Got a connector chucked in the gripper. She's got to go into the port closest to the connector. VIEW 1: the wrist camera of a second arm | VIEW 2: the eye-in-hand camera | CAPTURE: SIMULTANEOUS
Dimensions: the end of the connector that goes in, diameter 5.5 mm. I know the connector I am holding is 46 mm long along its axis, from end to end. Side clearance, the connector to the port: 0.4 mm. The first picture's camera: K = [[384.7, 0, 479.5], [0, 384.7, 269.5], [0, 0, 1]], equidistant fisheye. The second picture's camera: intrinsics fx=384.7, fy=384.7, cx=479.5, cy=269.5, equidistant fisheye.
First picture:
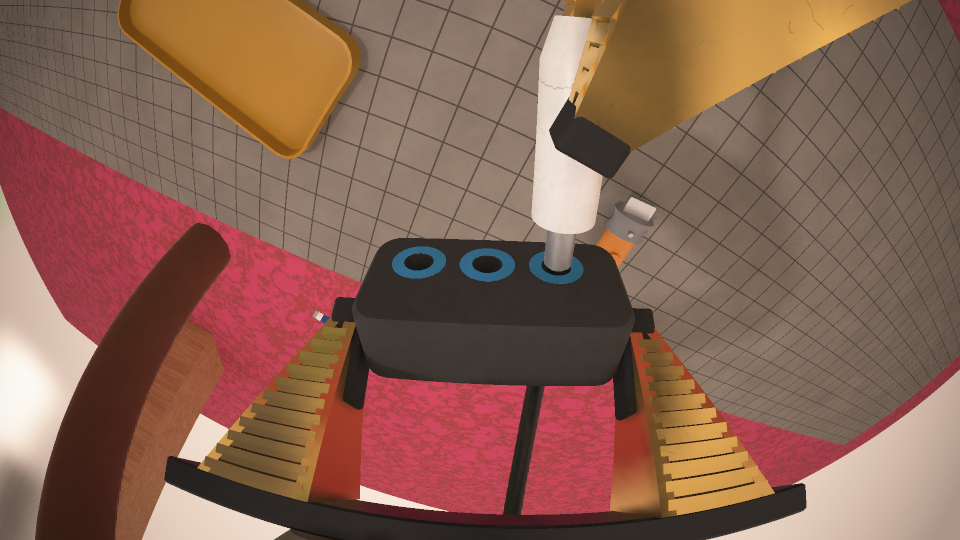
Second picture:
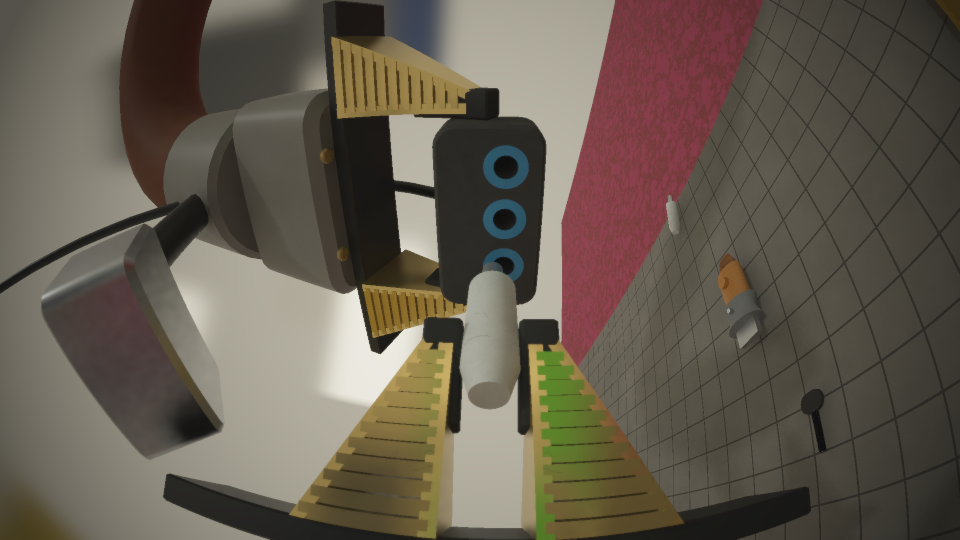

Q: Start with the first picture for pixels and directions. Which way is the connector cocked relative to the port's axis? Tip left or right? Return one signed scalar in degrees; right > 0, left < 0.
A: 1
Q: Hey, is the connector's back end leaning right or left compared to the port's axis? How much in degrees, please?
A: left, 1 degree
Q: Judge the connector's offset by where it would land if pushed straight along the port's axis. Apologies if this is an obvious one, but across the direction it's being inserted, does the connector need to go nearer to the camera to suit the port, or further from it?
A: further
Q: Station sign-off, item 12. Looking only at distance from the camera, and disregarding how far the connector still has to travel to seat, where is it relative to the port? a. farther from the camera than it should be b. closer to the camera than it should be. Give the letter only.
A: b
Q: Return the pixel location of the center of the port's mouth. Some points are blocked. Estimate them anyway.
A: (556, 266)
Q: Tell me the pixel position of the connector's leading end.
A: (557, 265)
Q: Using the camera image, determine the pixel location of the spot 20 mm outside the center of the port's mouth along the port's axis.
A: (568, 176)
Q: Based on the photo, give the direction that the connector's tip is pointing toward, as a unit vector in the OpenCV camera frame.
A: [0.01, 0.79, 0.61]
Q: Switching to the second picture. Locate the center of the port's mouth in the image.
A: (503, 266)
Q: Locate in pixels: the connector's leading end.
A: (492, 269)
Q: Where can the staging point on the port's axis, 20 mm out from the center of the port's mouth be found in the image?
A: (504, 308)
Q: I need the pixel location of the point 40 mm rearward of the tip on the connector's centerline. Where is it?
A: (489, 373)
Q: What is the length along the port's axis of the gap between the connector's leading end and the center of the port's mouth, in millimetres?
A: 2.4 mm
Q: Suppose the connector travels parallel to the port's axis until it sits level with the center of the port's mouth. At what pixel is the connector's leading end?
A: (492, 264)
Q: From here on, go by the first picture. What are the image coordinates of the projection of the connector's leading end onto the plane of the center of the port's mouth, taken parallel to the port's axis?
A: (555, 275)
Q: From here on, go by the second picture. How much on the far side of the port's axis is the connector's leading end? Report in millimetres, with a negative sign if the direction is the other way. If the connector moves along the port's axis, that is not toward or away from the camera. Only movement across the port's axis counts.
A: -0.5
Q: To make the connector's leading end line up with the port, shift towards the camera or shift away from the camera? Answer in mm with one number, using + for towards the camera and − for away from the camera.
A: -0.5
